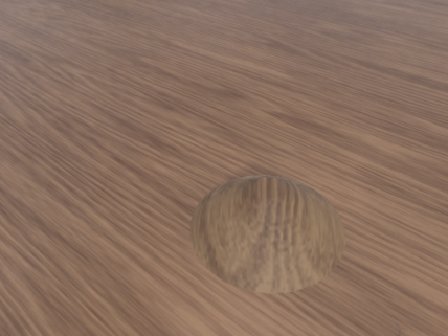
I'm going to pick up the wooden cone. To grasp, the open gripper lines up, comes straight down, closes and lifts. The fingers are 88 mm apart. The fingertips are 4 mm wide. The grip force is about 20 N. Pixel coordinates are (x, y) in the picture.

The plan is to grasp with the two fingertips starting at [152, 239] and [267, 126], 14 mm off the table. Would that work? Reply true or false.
false
